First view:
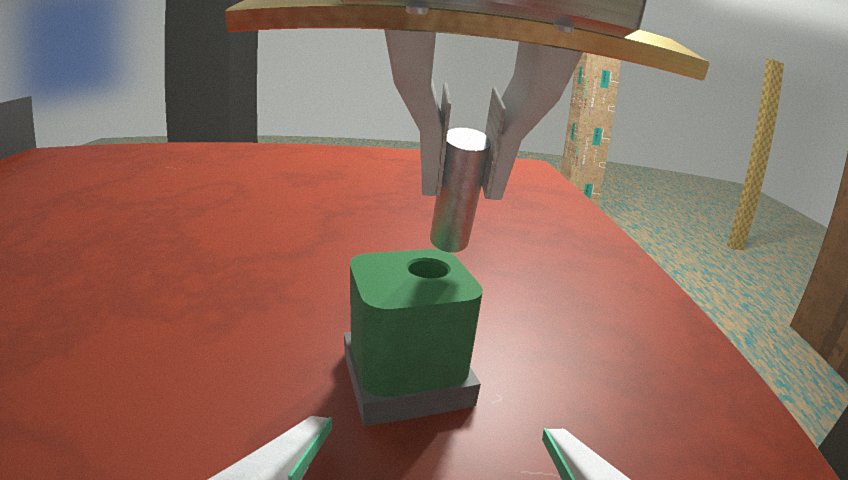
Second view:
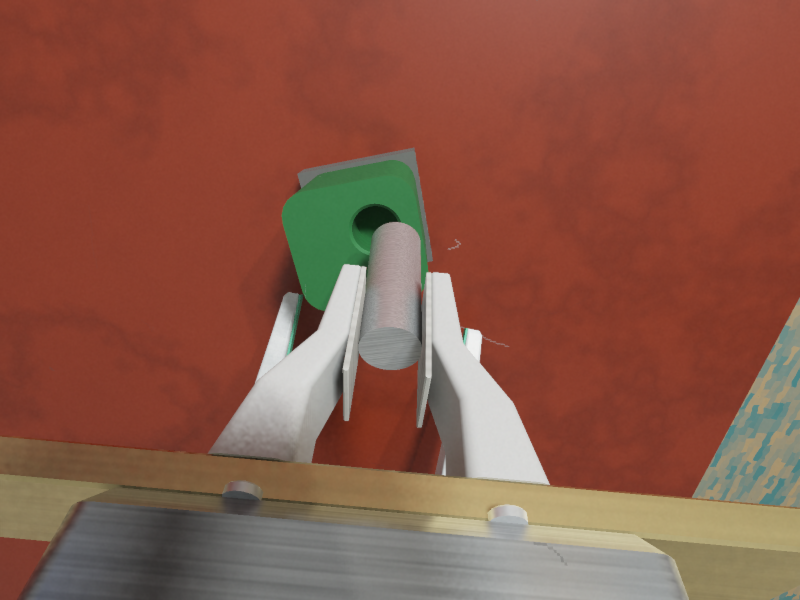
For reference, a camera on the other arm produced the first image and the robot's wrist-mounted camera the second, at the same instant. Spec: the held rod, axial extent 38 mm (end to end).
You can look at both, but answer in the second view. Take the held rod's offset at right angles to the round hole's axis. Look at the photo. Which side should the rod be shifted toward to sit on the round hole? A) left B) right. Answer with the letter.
A

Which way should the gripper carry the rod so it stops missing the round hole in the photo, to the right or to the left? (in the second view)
It should carry it to the left.

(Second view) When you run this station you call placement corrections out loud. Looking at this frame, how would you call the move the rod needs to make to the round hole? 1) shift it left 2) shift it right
1

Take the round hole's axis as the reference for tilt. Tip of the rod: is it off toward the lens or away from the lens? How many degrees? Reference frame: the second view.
Toward the lens, 18°

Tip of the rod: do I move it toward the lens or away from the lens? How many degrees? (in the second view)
Away from the lens, 18°

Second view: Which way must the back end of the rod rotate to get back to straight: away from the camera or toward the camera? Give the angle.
Toward the camera, 18°

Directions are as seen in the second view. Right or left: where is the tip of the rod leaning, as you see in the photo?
left

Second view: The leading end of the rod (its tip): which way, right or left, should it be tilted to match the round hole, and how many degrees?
Right, 3°

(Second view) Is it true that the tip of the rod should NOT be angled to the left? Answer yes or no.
yes
